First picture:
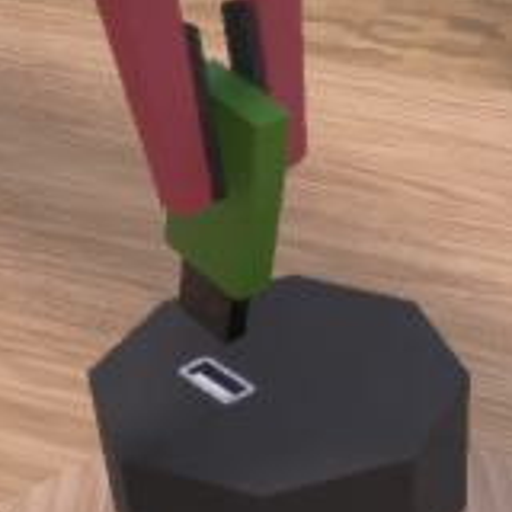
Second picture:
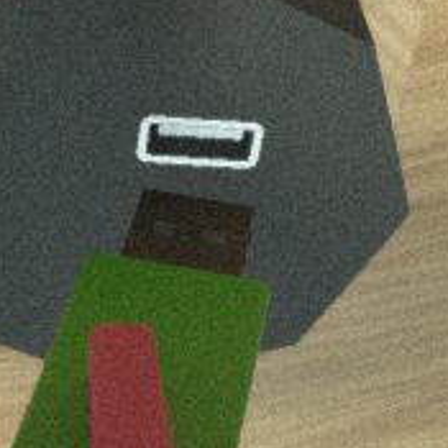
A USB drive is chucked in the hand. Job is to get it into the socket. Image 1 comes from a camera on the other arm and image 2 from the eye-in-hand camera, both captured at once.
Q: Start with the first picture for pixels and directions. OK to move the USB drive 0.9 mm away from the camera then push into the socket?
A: Not yet. Swing the USB drive's tail end 10 degrees left and 9 degrees away from the camera, pivoting on its tip. Turn it 3 degrees clockwise, as seen from its tail end. Then make that move, and push it straight in.
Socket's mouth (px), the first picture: [216, 380]
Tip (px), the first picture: [211, 321]
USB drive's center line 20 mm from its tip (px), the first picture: [221, 224]
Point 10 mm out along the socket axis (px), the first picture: [210, 331]
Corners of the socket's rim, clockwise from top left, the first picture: [184, 371], [205, 360], [249, 389], [227, 400]
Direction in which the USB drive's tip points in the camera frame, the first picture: [-0.23, 0.67, 0.70]
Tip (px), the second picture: [197, 211]
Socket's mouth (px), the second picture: [199, 142]
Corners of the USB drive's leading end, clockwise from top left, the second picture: [143, 186], [256, 204], [251, 235], [141, 217]
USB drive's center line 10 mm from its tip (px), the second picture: [179, 276]
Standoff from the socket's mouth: 12.5 mm
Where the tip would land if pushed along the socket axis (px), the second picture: [192, 140]
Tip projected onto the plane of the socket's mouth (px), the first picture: [219, 382]

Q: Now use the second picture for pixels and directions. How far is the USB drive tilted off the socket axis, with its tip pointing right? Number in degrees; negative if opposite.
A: 13

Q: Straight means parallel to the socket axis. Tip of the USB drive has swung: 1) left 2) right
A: 2
